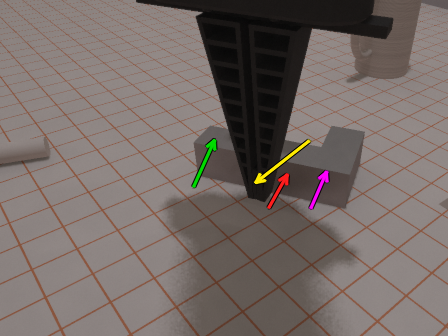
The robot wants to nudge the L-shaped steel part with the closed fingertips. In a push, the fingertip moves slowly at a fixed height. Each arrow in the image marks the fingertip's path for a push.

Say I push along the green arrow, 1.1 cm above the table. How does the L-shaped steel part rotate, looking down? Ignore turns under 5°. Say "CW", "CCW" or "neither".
CW
